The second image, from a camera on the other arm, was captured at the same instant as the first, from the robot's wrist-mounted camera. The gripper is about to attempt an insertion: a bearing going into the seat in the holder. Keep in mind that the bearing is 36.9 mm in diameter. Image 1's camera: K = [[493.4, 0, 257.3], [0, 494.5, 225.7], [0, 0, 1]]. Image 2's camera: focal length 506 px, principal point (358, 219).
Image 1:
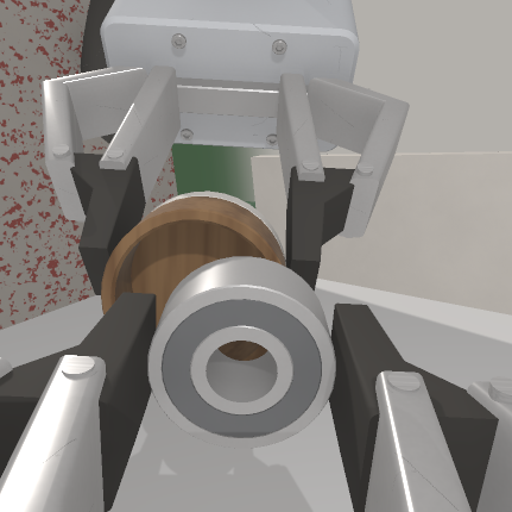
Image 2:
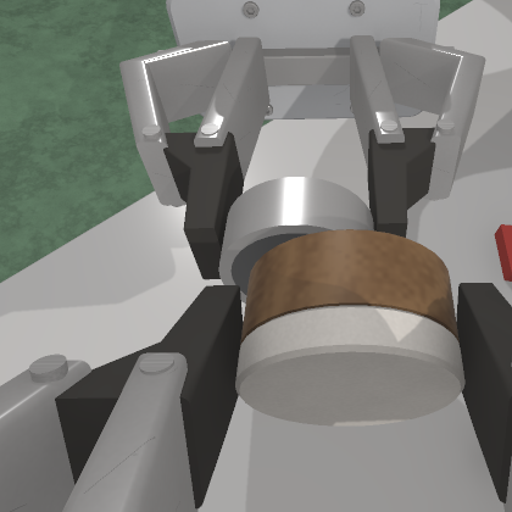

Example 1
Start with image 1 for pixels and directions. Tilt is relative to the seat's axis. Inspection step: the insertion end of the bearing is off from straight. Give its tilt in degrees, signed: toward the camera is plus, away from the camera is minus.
4°
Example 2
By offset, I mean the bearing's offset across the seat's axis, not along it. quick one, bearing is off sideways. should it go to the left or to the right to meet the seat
to the left
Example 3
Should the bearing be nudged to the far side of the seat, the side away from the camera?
No
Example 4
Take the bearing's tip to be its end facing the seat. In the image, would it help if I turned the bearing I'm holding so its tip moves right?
Yes
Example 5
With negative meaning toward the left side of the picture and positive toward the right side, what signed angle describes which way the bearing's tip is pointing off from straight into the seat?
-2°
